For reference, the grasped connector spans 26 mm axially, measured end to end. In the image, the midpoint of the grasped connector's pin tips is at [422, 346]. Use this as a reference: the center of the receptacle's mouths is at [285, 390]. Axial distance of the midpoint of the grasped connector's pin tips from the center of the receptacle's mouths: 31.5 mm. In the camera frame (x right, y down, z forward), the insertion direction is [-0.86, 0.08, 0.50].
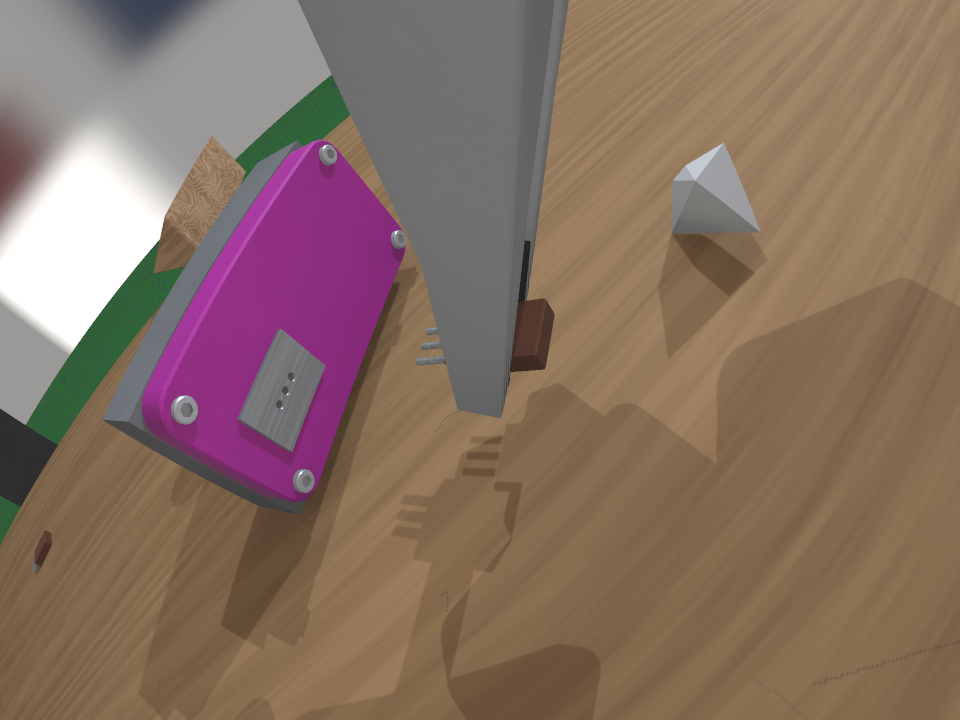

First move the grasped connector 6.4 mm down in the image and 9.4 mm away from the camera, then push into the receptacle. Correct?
Not yet. That move goes the wrong way. Move the grasped connector 6.4 mm down in the image and 9.4 mm toward the camera. Then slide it straight in.
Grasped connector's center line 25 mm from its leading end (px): [543, 333]
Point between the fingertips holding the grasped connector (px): [495, 349]
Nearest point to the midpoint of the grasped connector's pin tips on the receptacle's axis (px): [394, 384]
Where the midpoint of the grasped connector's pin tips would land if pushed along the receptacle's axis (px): [314, 359]
